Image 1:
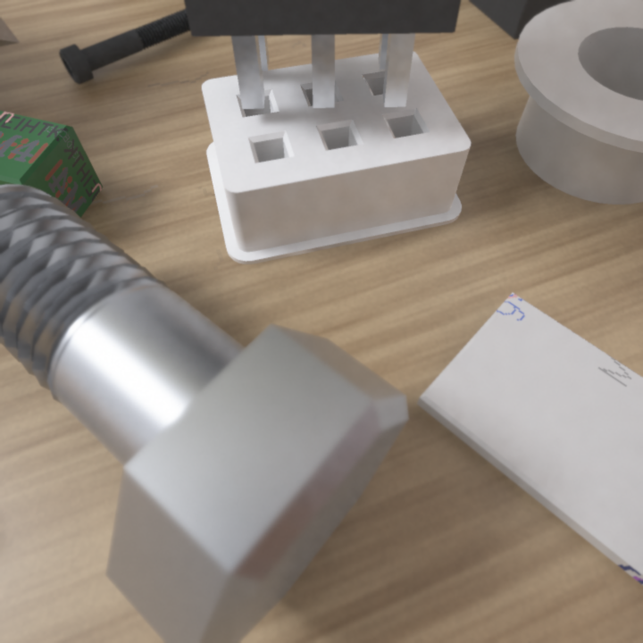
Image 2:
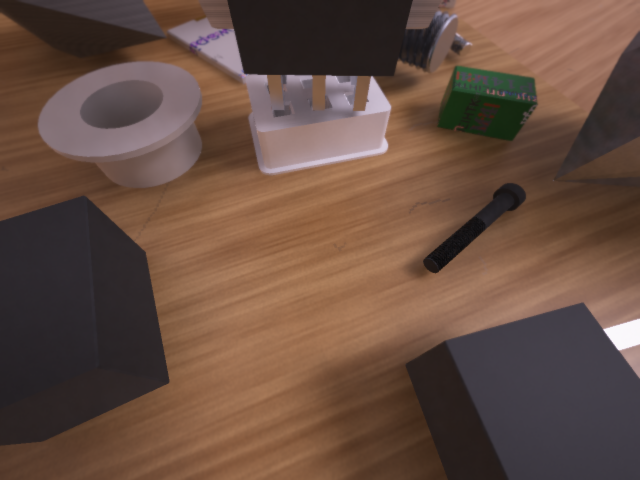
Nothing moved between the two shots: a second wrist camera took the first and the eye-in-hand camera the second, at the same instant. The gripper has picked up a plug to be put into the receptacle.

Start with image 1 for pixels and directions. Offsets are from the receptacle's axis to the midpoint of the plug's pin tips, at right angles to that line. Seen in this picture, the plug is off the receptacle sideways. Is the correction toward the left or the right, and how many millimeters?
Toward the right, 1.2 mm
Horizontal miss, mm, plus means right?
-1.2 mm
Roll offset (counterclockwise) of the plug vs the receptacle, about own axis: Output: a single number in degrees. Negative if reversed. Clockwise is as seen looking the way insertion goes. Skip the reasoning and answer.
-15
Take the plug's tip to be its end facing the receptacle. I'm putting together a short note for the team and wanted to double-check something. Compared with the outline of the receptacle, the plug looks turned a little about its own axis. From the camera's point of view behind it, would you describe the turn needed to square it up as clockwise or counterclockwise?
Counterclockwise
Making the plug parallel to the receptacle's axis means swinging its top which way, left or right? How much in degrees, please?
1 degree right
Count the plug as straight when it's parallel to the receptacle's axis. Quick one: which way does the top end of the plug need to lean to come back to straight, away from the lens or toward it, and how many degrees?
Toward the lens, 4°
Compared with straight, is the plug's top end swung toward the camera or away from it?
The top end is swung away from the camera.
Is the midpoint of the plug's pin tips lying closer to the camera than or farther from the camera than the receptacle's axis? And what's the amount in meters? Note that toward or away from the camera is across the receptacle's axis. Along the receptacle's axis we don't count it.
0.0048 m farther
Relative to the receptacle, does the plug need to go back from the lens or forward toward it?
Forward toward the lens, 4.8 mm.
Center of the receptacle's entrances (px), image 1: [330, 112]
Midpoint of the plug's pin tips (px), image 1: [323, 82]
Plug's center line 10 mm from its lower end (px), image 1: [323, 22]
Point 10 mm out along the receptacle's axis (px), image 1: [331, 58]
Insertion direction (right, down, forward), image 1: [0.00, 0.51, 0.86]
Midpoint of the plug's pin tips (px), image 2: [318, 93]
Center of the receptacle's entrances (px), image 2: [315, 91]
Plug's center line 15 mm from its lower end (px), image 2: [319, 42]
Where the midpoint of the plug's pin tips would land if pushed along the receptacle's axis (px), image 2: [318, 101]
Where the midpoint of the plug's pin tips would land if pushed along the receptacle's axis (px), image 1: [323, 95]
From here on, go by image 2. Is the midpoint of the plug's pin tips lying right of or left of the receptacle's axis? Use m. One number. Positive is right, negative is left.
0.0011
